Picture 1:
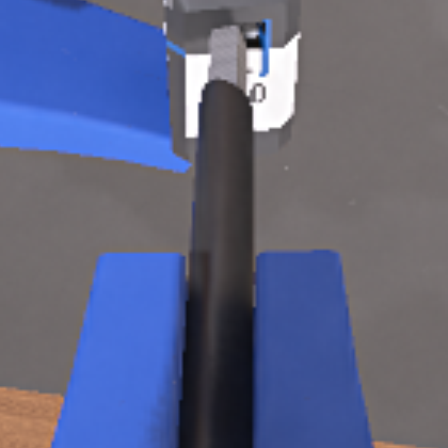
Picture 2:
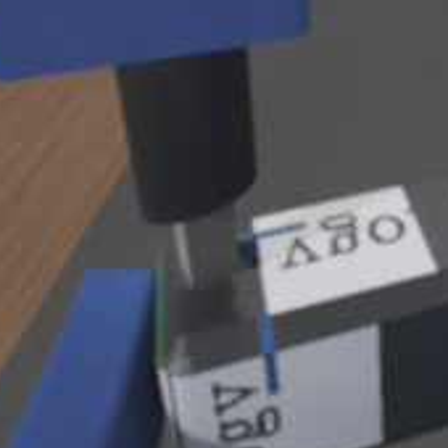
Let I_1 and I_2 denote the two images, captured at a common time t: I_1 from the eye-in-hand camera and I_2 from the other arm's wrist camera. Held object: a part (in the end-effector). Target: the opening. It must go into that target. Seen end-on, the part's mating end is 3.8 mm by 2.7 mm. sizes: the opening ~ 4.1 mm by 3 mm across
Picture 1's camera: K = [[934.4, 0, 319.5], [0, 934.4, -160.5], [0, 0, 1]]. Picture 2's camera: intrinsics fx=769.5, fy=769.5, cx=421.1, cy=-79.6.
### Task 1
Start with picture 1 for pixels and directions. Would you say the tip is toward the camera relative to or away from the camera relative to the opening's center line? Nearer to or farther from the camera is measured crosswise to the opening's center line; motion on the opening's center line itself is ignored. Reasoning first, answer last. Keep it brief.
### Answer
Picture 1: tip at x=229, y=39, opening at x=250, y=37
Picture 2: tip at x=210, y=266, opening at x=234, y=256
Let g be the gap along the axis, d the offset away from picture 1's camera, and s the offset to the right in picture 1
s ≈ -2.0 mm
In picture 1 it looks -0.1 mm out along the axis: 0.75 g + 0.66 d + 0.01 s = -0.1
In picture 2 it looks -1.8 mm across the axis (right is positive): 0.99 d - 0.11 s = -1.8
Solving: g = 1.7 mm, d = -2.0 mm
Answer: Toward
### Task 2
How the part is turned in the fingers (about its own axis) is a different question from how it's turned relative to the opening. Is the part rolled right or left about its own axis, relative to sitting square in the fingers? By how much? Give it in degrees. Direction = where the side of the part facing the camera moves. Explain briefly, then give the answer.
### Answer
Across its tip, its midline runs from x=216, y=42 to x=243, y=36
Square in the fingers, that would run from x=215, y=39 to x=243, y=39
So it's rolled about 17° left
Answer: 17° left
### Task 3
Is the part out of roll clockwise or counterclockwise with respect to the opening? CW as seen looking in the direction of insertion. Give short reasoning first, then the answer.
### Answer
Across its tip, its midline runs from x=216, y=42 to x=243, y=36
Matched to the opening, that would run from x=215, y=39 to x=243, y=39
So it's rolled about 17° counterclockwise
Answer: Counterclockwise
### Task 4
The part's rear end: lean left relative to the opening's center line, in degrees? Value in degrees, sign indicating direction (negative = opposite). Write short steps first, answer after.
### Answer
Tip at x=229, y=39
30 mm back along its center line: x=218, y=358
If it were straight, that would be at x=269, y=351
The difference has a component of 51.7 px left
At about 13.95 px/mm, that's 51.7 / 13.95 = 3.7 mm
Its rear end leans asin(3.7 / 30) = 7° that way, so its tip points right
Answer: 7
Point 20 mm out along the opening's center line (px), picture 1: x=277, y=217
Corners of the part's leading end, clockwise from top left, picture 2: x=180, y=265, x=227, y=242, x=240, y=268, x=193, y=291
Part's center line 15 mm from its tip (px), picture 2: x=191, y=119
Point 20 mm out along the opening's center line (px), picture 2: x=207, y=42
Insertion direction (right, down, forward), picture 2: [0.01, 0.93, 0.37]
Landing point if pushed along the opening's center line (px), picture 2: x=212, y=282
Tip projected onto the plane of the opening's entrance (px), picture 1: x=228, y=27
